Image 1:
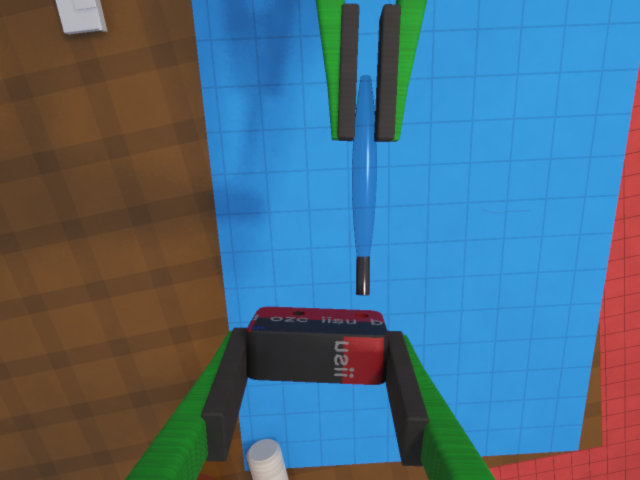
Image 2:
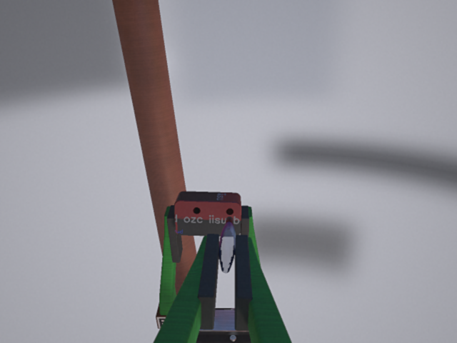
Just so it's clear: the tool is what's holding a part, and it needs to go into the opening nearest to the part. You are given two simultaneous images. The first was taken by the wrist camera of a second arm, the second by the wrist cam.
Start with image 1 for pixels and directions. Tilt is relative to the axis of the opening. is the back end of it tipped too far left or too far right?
left
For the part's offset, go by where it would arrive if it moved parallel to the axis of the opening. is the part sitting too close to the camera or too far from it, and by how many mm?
too close to the camera, 2 mm
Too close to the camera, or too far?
Too close.
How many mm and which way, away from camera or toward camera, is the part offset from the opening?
2 mm toward the camera.
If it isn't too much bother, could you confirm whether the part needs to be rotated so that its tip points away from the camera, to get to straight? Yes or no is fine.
Yes
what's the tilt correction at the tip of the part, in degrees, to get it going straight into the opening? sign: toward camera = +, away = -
-13°
